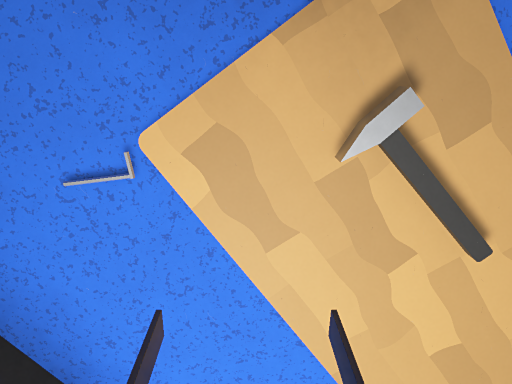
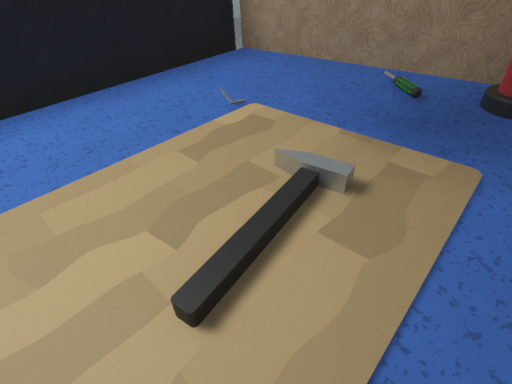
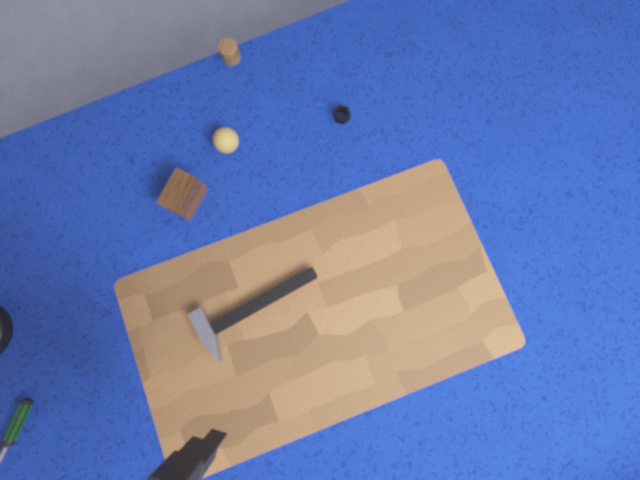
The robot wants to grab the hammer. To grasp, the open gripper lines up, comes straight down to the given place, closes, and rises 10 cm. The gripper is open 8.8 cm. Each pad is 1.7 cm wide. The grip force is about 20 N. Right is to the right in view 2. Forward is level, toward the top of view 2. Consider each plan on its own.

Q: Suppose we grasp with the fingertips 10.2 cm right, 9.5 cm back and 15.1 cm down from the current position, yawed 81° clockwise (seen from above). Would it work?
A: Yes

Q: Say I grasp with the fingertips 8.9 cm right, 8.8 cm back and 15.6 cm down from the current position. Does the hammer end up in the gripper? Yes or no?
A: No

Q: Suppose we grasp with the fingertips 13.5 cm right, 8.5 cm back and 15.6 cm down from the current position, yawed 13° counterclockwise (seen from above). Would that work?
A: No.

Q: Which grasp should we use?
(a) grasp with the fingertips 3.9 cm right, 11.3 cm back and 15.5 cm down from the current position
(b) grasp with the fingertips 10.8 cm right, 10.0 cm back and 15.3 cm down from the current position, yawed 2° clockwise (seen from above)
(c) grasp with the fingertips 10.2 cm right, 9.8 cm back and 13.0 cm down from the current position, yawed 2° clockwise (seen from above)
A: (b)

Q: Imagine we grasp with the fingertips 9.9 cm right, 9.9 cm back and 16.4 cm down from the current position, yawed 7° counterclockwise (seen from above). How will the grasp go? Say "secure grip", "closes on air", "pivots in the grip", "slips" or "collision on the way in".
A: collision on the way in
